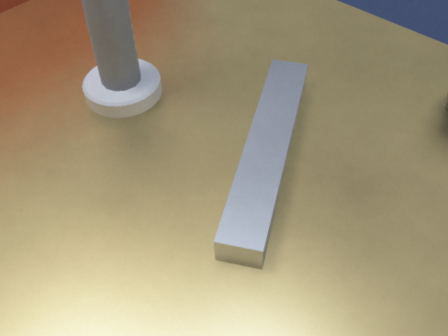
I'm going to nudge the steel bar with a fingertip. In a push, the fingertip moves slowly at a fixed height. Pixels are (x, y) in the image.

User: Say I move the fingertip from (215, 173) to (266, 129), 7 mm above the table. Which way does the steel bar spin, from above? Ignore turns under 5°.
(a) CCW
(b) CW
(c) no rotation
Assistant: b
